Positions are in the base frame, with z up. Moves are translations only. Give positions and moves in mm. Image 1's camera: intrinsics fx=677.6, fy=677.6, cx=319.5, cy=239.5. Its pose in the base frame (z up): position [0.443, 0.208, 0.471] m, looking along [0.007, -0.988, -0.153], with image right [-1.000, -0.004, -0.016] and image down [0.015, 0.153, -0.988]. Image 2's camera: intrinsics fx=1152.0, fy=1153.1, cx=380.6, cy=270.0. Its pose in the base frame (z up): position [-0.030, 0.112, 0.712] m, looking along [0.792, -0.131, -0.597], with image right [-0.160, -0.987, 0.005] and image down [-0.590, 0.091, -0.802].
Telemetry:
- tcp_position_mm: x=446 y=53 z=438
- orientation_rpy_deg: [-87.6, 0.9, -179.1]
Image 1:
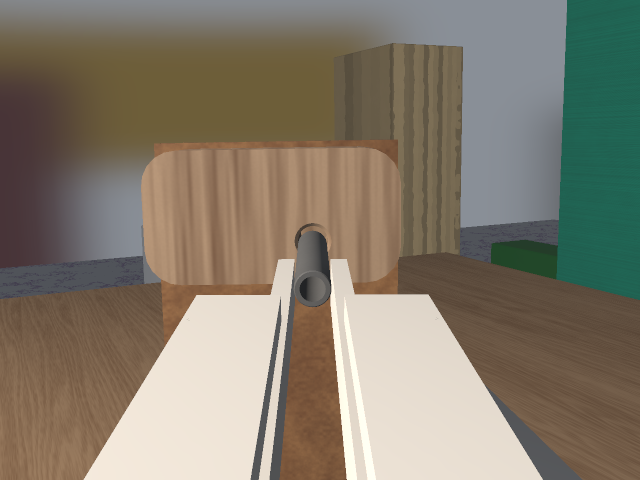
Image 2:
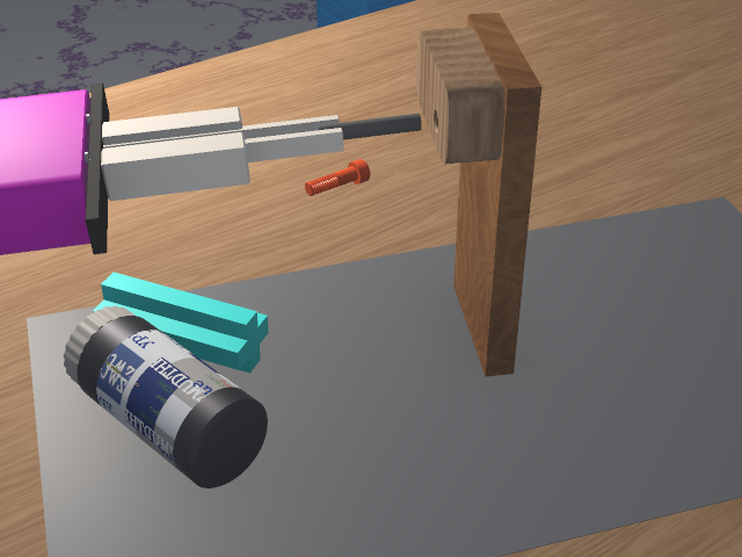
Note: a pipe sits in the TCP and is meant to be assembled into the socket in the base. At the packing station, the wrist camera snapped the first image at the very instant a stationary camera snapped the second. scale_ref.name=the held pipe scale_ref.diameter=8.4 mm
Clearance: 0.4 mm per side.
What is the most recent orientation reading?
[-87.6, 0.9, -179.1]

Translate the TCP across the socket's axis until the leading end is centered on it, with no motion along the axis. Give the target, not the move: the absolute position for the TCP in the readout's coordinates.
x=446 y=53 z=438
